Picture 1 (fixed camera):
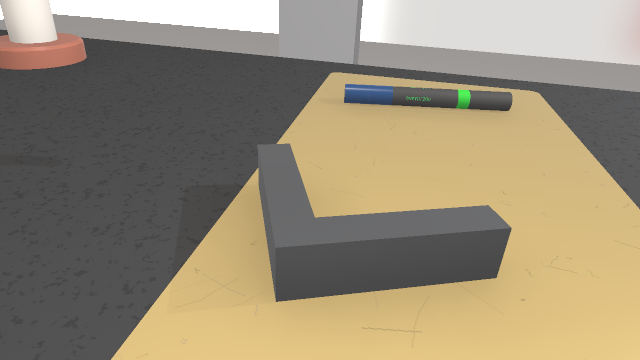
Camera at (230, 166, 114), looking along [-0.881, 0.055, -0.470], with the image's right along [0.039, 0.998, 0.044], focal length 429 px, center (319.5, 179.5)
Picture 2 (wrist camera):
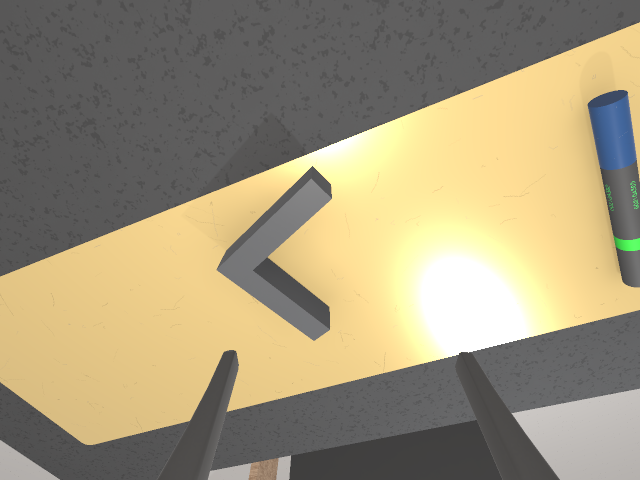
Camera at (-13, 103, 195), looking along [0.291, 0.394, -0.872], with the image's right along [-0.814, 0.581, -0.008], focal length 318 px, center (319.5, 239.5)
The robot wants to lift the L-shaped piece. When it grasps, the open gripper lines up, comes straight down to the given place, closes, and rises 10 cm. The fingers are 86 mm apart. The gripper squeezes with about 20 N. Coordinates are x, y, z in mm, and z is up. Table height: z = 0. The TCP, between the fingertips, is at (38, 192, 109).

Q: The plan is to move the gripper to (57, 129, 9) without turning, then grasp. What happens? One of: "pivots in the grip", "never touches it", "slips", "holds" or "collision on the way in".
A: collision on the way in
